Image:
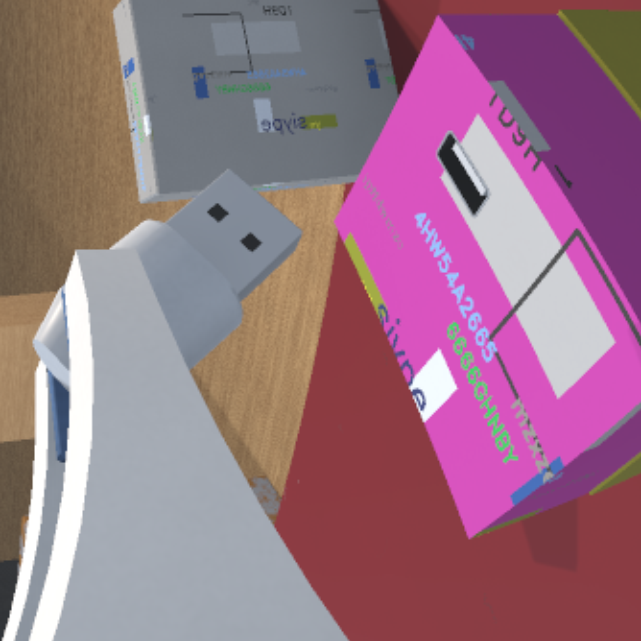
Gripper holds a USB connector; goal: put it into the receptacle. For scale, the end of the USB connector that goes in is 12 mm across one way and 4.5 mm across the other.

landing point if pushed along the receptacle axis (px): [513, 177]
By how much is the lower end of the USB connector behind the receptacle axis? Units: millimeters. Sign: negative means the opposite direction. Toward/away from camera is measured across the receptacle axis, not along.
-11.4
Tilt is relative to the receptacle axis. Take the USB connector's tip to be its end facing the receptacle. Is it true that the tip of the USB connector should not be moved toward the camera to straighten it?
No
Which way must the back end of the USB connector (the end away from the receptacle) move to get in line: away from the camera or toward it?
Away from the camera
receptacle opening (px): [462, 173]
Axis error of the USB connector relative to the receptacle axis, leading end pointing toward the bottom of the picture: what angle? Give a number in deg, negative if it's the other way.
-31
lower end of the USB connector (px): [263, 208]
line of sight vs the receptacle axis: 50 degrees
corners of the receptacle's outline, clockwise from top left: [450, 131], [489, 193], [474, 216], [437, 154]
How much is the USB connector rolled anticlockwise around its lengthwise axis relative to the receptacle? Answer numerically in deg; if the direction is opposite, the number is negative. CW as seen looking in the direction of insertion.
-4
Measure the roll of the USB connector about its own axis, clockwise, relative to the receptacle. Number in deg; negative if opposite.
4
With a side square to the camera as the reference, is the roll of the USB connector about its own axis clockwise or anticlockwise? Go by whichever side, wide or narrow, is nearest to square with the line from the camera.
anticlockwise
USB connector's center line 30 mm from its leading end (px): [74, 370]
